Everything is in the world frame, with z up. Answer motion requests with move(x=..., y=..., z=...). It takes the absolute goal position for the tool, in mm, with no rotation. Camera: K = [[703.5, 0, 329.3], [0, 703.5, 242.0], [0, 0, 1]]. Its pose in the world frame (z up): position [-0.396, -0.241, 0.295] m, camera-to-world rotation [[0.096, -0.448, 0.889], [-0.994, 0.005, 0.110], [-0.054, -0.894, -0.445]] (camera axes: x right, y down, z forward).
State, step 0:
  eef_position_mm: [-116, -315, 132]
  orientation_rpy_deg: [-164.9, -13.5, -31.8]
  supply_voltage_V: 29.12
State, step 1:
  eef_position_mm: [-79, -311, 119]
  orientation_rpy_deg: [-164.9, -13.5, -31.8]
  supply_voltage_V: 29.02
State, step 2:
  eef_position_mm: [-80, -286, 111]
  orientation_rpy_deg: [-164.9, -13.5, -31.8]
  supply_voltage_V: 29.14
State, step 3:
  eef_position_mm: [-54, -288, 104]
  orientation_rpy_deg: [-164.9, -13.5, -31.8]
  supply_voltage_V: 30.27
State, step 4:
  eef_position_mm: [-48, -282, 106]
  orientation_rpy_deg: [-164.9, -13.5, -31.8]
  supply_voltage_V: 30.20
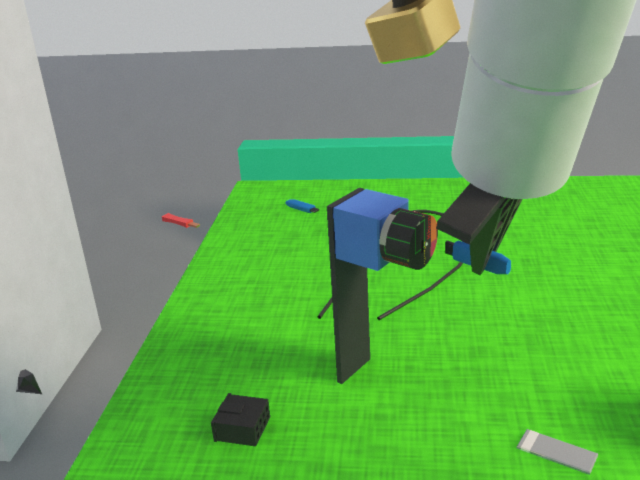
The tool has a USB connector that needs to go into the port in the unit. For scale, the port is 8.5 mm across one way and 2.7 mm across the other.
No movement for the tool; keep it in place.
move(x=-48, y=-282, z=106)
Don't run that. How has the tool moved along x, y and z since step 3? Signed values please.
[6, 6, 2]
